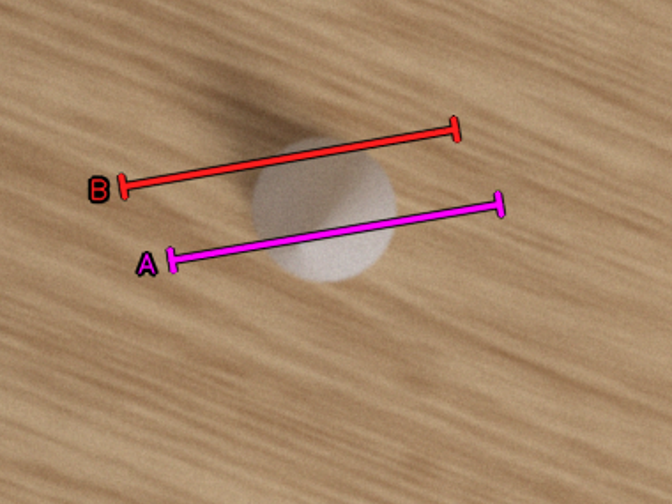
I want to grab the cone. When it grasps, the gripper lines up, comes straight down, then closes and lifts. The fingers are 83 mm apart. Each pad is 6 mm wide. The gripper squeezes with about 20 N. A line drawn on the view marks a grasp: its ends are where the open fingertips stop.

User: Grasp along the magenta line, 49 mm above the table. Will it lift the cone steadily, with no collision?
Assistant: Yes
